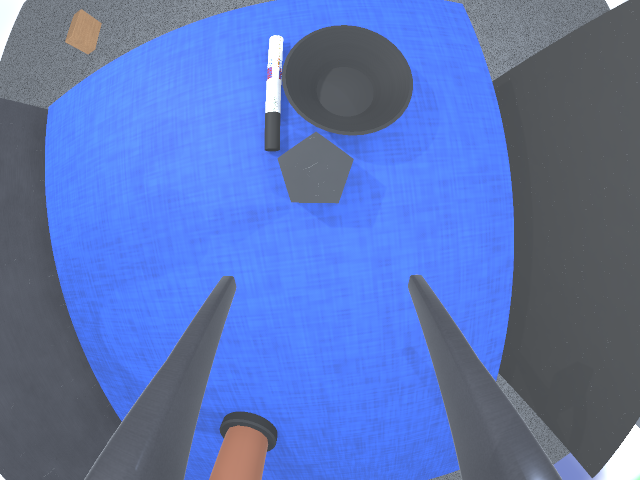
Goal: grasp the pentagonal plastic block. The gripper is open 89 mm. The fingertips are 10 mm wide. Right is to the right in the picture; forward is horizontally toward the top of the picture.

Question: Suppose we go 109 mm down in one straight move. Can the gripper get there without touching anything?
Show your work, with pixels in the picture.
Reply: Path of the gripper's tip: [322, 283] to [321, 245]
Height above the table: 150 mm to 40 mm
Nothing is in the way.
Answer: Yes
